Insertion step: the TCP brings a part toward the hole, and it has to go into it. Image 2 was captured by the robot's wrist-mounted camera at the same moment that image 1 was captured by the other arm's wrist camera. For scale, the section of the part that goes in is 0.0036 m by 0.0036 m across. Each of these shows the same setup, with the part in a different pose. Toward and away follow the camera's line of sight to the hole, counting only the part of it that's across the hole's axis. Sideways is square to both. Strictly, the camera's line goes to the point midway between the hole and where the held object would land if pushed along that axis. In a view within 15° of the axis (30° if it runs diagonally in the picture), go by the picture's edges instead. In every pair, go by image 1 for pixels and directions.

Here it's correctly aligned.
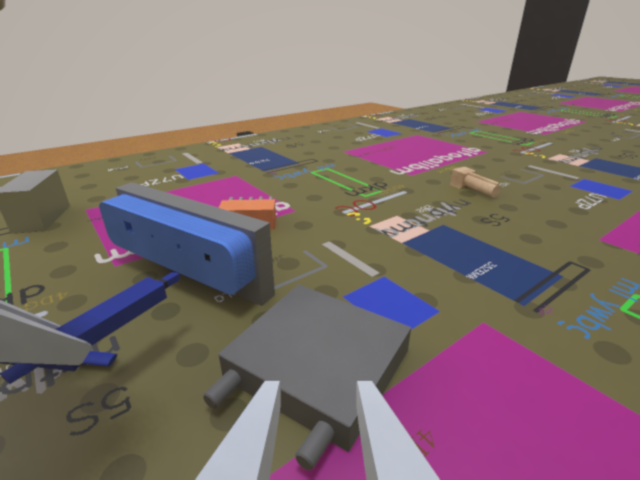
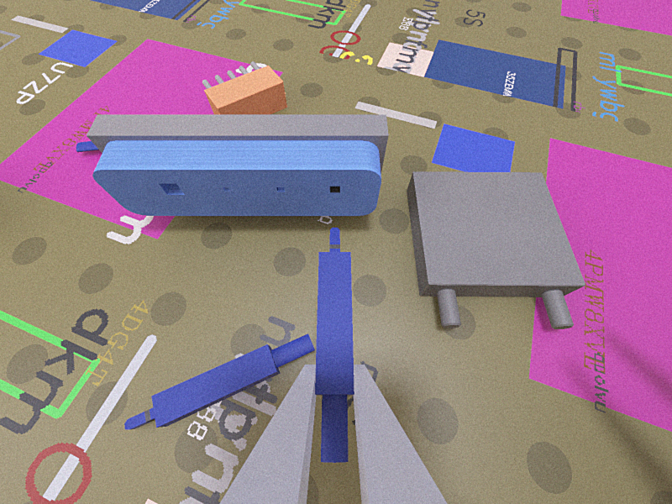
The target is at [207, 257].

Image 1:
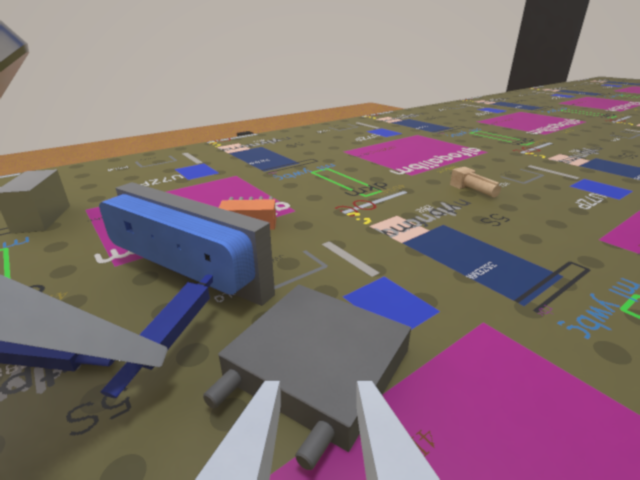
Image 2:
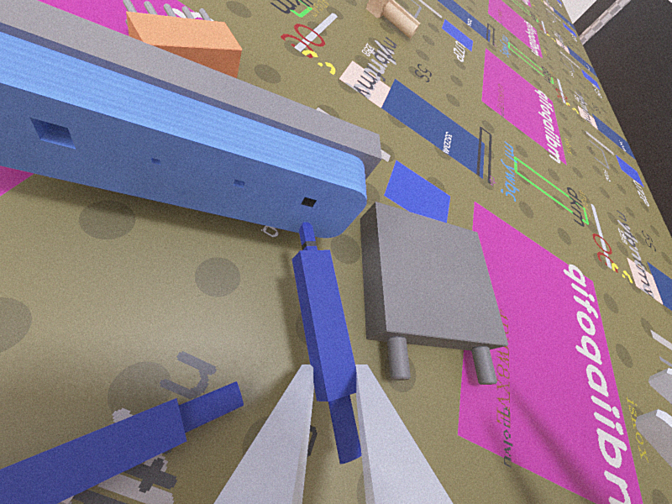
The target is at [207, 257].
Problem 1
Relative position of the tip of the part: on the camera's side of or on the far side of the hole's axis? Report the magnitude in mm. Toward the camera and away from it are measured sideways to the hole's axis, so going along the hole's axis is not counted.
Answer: Far side, 4.4 mm
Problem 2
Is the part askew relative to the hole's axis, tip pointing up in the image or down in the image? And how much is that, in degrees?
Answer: Up, 12°
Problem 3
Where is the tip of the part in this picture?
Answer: [211, 276]

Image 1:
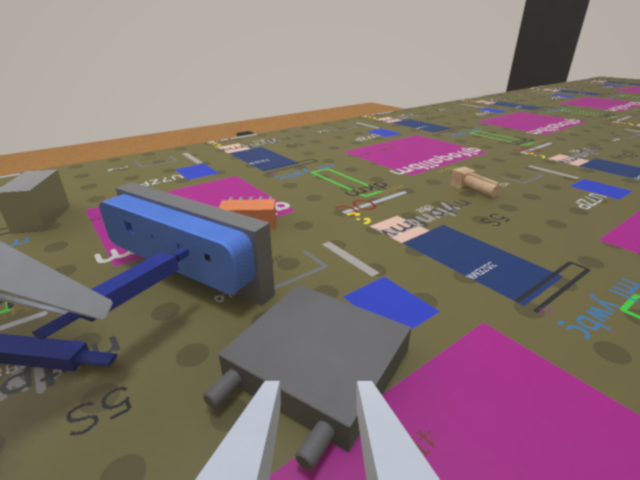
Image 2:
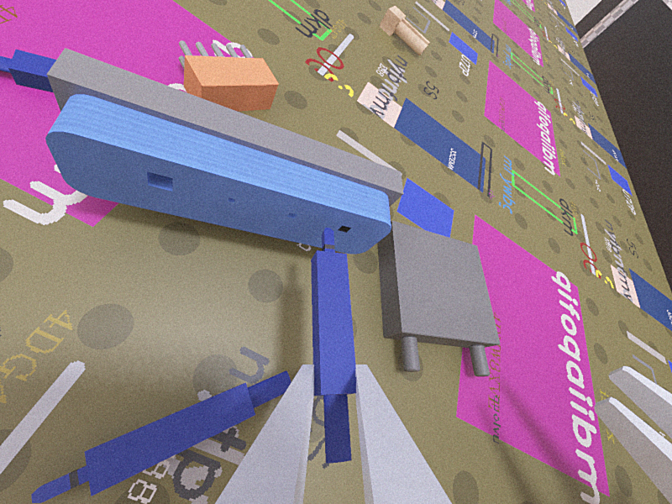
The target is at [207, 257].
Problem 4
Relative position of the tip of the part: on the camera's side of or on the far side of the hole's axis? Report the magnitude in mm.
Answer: Far side, 5.3 mm
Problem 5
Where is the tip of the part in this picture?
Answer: [187, 250]

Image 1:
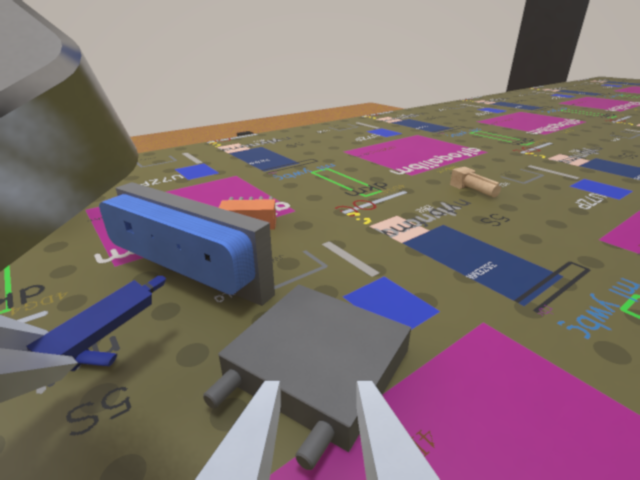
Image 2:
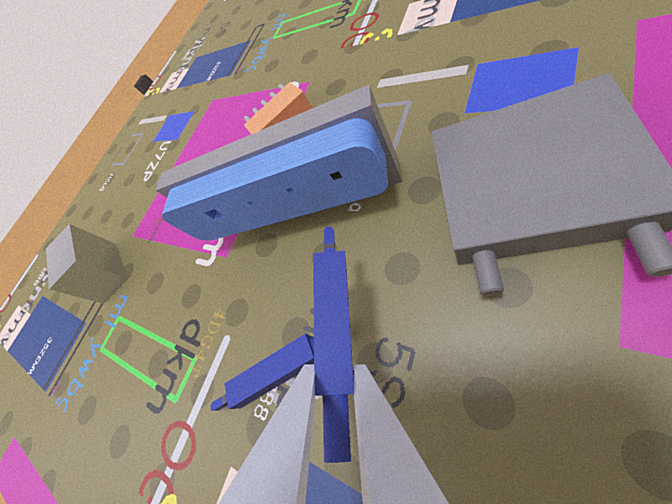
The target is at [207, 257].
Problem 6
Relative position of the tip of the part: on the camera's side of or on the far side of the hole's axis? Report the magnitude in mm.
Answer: Far side, 2.0 mm
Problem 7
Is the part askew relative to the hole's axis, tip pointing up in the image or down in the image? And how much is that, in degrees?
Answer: Up, 2°
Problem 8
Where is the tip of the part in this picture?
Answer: [164, 278]
